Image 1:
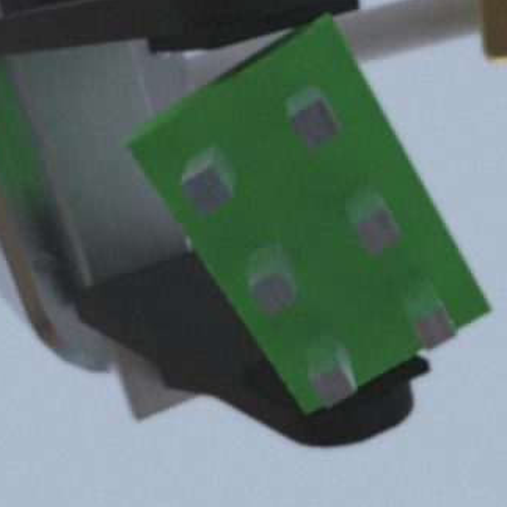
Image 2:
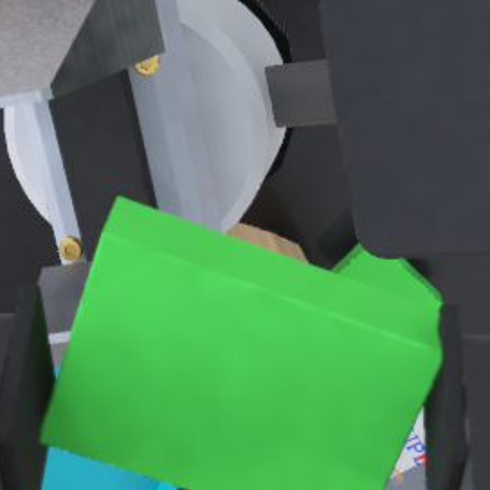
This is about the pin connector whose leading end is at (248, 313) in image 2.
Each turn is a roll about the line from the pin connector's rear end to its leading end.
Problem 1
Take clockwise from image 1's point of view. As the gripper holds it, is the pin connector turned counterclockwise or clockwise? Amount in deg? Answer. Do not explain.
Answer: Counterclockwise, 18 degrees

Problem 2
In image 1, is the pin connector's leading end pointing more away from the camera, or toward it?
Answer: Toward
